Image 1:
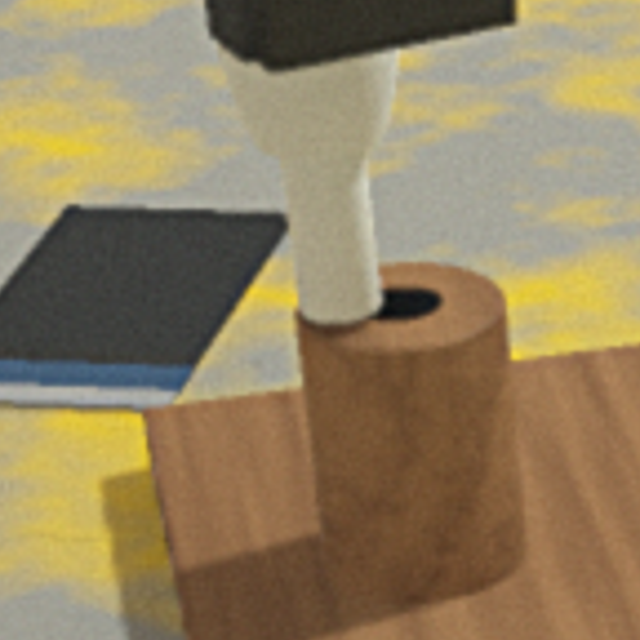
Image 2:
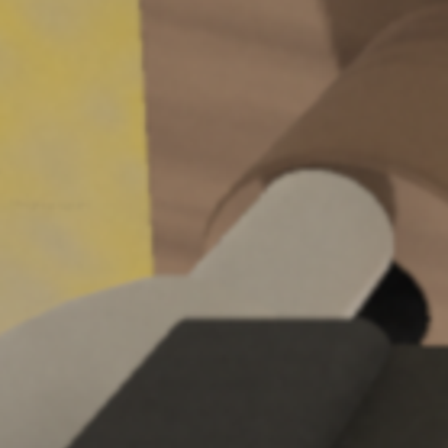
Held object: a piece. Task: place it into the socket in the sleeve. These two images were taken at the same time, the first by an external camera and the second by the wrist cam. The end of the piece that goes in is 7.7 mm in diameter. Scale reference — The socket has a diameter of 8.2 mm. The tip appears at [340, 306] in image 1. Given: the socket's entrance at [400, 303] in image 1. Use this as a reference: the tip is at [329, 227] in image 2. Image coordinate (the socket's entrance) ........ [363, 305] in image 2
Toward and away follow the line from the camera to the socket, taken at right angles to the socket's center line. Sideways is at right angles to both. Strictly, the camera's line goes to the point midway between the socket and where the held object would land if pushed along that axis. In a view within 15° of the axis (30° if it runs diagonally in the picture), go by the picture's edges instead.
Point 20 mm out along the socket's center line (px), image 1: [379, 106]
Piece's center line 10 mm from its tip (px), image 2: [262, 310]
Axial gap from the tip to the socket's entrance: 1 mm
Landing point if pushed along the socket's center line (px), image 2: [337, 218]
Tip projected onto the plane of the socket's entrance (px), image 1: [342, 318]
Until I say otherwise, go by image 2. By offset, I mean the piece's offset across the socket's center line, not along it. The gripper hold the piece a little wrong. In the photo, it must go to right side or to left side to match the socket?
Right side
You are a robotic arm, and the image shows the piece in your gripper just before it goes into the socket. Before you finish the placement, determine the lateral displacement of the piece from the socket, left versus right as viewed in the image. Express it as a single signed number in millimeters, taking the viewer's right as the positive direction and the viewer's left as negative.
-4 mm
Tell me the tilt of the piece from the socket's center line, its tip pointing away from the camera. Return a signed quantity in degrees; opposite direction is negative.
0.4
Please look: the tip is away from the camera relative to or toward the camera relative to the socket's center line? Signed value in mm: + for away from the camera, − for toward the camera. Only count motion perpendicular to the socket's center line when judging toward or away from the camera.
-4
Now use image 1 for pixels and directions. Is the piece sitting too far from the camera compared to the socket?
No
